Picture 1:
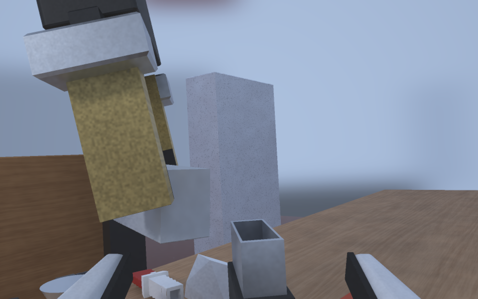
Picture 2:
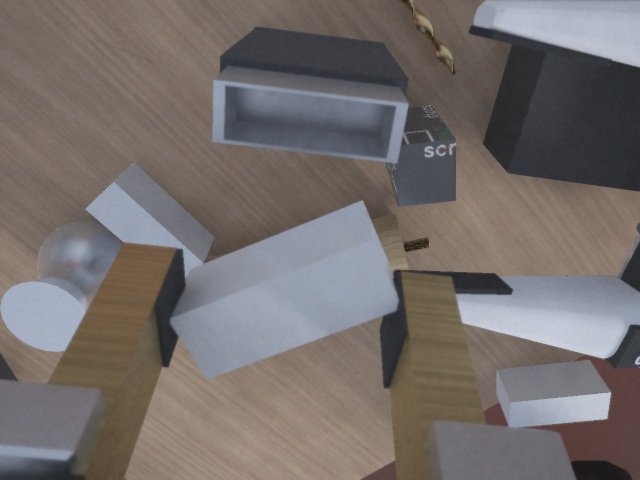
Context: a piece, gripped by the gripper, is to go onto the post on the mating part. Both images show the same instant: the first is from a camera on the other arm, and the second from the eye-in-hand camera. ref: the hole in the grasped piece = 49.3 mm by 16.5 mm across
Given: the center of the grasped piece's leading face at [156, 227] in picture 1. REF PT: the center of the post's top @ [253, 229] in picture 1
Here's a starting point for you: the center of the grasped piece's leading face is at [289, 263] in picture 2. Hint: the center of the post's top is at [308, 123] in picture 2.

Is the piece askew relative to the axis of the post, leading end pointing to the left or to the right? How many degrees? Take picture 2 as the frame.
1° left

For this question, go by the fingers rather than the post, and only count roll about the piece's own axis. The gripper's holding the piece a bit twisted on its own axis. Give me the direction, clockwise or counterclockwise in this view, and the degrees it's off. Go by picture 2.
Counterclockwise, 30°

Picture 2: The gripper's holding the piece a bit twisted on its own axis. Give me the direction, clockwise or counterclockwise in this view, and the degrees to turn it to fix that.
Clockwise, 30°

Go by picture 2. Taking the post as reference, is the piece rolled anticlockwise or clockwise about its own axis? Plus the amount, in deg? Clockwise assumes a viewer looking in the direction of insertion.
30° anticlockwise

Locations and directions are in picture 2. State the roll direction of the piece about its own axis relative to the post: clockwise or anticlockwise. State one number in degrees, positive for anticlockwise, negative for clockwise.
+30

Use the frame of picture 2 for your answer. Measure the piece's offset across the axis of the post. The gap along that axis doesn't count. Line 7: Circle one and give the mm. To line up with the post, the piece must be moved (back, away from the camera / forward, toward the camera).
Forward, toward the camera, 40.5 mm
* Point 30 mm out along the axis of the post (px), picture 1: [249, 158]
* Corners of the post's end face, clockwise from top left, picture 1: [230, 221], [262, 218], [283, 239], [240, 242]
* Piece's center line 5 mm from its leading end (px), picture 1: [156, 215]
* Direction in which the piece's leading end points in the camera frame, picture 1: [-0.01, 1.00, 0.00]
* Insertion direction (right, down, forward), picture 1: [0.05, 1.00, -0.02]
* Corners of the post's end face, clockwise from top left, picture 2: [213, 79], [408, 103], [397, 163], [212, 141]
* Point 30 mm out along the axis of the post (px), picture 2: [302, 162]
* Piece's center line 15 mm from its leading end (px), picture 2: [287, 290]
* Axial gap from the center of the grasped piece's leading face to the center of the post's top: 3.1 mm
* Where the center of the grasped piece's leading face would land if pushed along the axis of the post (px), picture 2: [290, 258]
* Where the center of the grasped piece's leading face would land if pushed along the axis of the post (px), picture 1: [157, 235]
